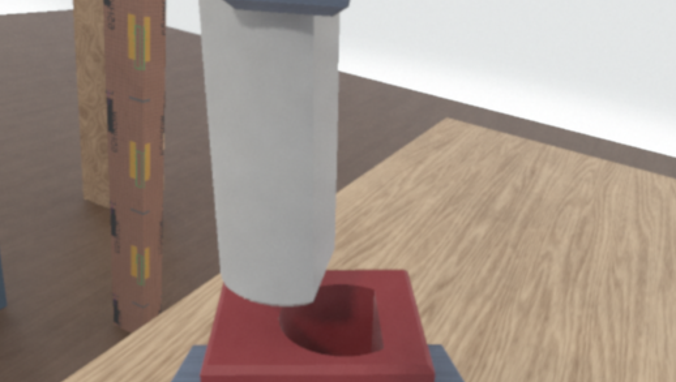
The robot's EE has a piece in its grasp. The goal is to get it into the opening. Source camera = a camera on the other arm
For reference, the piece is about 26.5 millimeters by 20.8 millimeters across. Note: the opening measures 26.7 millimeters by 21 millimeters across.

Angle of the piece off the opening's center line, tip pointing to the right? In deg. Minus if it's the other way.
0
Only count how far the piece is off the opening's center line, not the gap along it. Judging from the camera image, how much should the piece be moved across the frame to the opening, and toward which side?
11.2 mm toward the right
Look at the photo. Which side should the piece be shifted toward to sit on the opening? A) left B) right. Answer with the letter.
B
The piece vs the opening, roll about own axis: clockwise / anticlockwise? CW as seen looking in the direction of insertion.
Clockwise
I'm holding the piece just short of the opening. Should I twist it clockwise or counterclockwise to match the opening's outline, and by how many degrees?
Counterclockwise, 12 degrees.
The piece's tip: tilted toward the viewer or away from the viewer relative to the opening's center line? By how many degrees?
Toward, 1°
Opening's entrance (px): (342, 317)
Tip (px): (287, 273)
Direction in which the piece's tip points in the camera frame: [-0.01, 0.87, 0.49]
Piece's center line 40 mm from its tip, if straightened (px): (281, 68)
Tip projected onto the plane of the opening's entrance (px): (289, 317)
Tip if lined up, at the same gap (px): (343, 273)
